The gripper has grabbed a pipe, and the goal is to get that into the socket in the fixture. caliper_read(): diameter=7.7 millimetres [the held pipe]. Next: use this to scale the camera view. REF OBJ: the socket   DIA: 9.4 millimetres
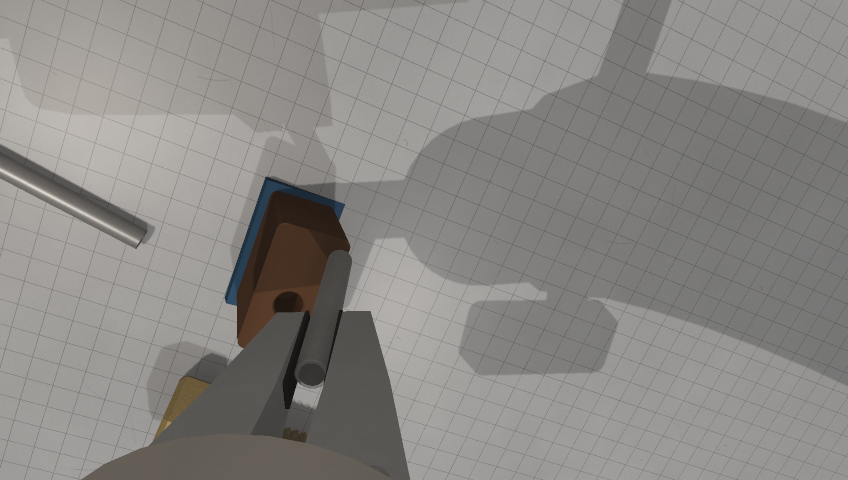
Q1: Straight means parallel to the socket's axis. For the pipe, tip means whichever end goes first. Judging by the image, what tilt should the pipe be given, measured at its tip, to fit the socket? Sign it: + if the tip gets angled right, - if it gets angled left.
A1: -14°
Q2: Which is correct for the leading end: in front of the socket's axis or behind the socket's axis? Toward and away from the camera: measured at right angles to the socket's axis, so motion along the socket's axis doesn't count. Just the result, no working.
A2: In front
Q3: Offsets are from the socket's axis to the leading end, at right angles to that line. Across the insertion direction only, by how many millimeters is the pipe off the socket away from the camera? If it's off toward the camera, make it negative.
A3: -12 mm
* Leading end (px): [340, 261]
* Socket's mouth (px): [288, 305]
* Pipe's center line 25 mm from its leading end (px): [331, 296]
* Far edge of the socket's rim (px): [292, 318]
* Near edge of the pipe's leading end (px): [337, 250]
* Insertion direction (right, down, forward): [-0.27, -0.35, 0.90]
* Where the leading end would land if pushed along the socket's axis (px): [338, 257]
